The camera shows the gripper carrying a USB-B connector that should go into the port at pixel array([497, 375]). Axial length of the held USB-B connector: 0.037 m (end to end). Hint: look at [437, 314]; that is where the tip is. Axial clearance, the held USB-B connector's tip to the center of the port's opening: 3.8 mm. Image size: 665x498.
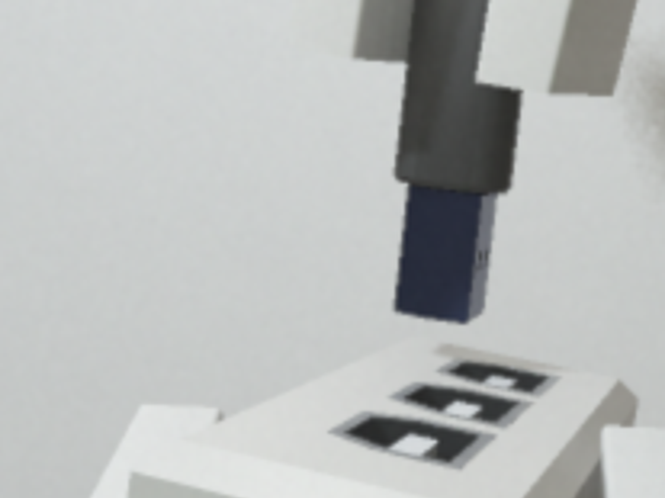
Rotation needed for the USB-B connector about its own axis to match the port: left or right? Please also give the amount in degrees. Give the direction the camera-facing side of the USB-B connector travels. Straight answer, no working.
left, 4°

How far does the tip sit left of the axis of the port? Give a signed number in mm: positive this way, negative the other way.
6.3

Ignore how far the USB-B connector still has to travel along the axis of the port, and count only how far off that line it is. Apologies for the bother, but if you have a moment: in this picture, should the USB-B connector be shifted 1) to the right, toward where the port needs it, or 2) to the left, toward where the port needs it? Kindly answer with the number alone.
1

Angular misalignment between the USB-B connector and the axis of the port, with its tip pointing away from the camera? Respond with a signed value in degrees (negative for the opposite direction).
-1

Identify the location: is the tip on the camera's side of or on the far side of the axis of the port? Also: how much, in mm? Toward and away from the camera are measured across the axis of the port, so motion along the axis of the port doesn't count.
far side, 5.2 mm

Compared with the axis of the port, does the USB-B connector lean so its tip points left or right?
right

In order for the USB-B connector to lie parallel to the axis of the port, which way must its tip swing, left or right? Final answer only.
left

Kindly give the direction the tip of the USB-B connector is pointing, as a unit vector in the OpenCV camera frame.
[-0.12, 0.99, 0.04]

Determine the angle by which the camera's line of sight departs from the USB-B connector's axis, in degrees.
81°

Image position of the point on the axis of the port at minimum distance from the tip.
[504, 334]

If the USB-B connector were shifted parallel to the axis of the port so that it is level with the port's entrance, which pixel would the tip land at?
[431, 353]

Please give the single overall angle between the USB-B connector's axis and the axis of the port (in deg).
2°
